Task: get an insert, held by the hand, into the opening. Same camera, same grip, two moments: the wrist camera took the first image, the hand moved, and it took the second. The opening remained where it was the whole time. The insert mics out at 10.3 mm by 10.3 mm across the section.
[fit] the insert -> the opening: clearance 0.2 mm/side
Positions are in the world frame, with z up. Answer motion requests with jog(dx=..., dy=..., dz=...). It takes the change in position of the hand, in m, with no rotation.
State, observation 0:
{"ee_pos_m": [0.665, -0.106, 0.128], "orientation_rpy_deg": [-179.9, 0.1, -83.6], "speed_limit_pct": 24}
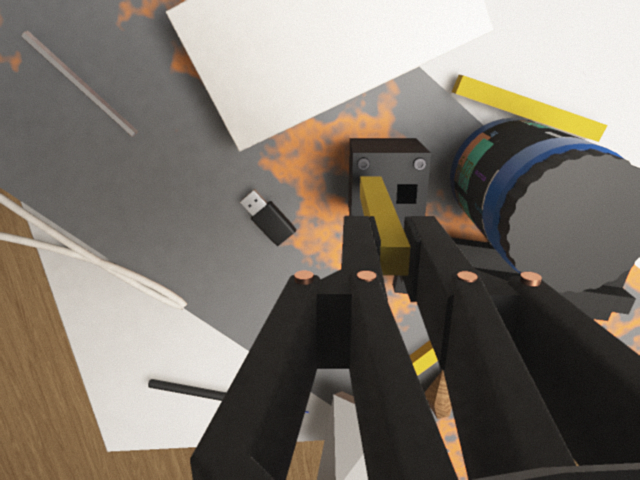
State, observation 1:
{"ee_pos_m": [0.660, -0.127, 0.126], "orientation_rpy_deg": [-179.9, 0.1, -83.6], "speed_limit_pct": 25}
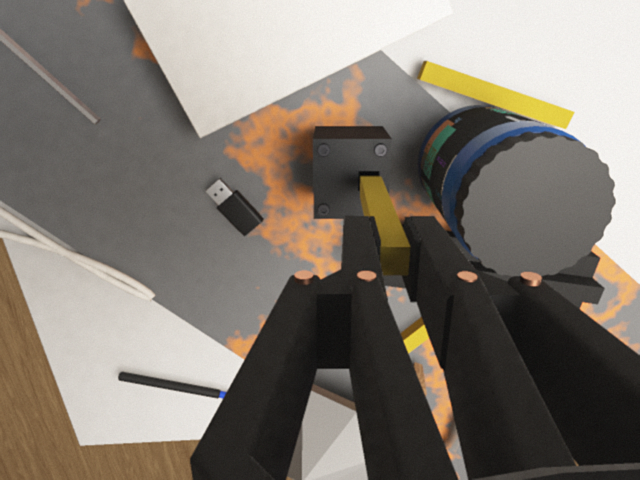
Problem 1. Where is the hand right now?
[0.660, -0.127, 0.126]
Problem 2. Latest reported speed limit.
25%
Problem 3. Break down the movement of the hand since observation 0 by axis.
[-0.005, -0.021, -0.002]
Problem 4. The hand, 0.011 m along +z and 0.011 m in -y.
jog(dx=0.000, dy=-0.011, dz=0.011)
